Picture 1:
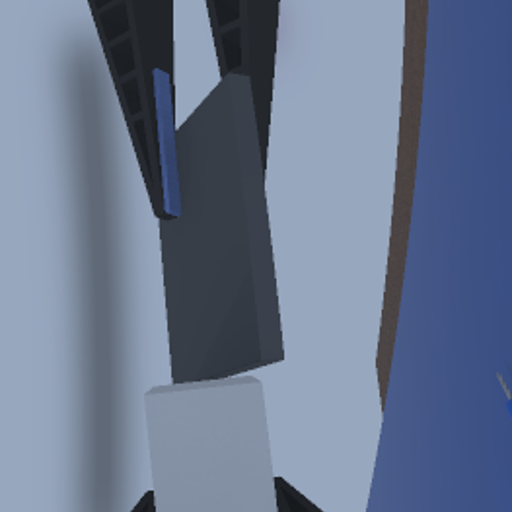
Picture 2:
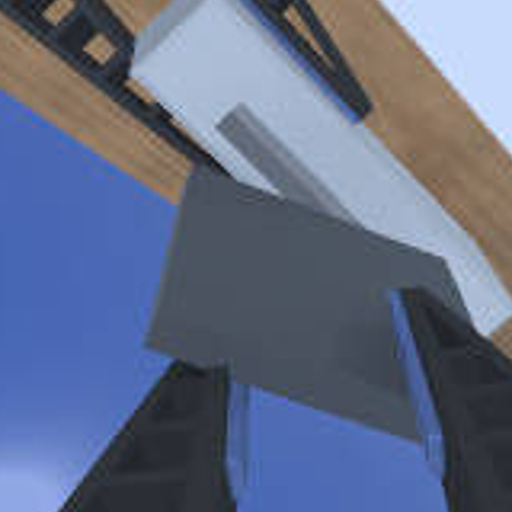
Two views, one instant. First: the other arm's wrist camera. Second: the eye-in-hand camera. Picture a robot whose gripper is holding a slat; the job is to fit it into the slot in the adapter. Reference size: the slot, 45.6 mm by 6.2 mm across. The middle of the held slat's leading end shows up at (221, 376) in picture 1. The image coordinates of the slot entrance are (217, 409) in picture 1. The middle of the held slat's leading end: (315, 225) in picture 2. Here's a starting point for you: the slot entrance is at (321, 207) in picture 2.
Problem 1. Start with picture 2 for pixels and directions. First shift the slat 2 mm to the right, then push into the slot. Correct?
No. Tilt the slat's tail end 3° to the right and 3° away from the viewer, pivoting on its leading end. Turn it 25° clockwise, as seen from its tail end. Then make that move, and push it straight in.
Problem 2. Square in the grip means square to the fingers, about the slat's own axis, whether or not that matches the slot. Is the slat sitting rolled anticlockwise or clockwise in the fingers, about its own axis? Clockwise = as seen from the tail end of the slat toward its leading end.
Clockwise
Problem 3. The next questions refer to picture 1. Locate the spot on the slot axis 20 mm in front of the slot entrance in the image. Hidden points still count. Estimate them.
(207, 321)
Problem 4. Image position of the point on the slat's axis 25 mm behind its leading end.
(211, 266)
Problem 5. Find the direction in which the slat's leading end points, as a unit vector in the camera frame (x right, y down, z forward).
[0.09, 0.99, -0.06]
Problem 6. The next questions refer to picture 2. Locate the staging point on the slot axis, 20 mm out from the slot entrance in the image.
(336, 250)
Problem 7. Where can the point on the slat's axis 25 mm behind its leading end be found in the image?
(322, 279)
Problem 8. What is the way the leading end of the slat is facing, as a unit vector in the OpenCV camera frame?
[-0.02, -0.28, 0.96]
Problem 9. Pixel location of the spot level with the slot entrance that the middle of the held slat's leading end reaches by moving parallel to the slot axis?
(310, 211)
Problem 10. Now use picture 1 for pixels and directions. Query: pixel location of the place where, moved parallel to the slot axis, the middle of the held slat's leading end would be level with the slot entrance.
(225, 408)
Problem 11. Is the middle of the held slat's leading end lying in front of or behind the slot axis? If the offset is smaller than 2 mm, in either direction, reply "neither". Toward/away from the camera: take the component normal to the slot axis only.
neither
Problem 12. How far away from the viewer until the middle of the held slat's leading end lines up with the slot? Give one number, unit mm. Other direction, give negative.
1
